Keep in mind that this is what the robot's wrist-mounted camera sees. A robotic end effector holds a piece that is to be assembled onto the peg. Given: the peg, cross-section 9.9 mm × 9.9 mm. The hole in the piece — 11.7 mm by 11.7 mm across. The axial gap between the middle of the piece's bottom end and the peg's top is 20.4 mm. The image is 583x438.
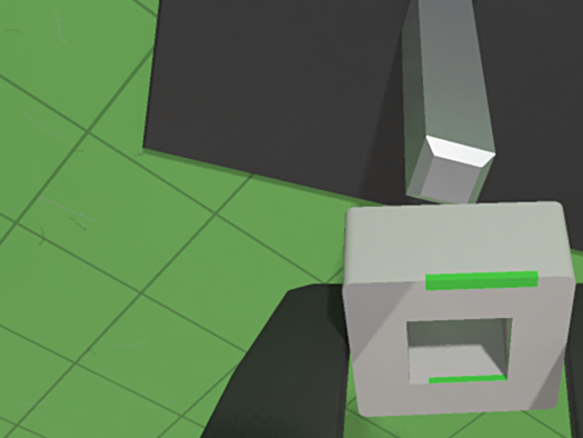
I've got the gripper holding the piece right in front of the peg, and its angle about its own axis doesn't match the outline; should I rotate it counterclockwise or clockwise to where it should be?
Rotate it 18° clockwise.

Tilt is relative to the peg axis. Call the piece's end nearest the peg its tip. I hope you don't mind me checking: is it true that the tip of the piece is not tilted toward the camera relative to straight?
No

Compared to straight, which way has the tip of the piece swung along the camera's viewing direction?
Toward the camera

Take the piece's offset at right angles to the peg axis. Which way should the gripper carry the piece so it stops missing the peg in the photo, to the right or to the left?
It should carry it to the right.

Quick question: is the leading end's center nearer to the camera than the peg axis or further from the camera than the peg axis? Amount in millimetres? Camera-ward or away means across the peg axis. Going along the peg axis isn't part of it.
0.3 mm further

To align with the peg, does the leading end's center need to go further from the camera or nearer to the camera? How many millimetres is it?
0.3 mm nearer

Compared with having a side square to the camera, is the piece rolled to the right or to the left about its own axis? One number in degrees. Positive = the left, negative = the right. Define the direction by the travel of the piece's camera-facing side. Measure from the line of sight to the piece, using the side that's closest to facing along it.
-3

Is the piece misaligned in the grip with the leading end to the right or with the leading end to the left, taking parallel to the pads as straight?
left
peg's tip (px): (450, 181)
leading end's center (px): (454, 277)
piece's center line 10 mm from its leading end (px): (458, 340)
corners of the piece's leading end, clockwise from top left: (344, 205), (563, 199), (546, 336), (360, 343)
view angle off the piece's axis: 47 degrees
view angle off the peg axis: 34 degrees
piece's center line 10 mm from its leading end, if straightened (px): (458, 332)
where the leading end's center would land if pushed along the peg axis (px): (446, 183)
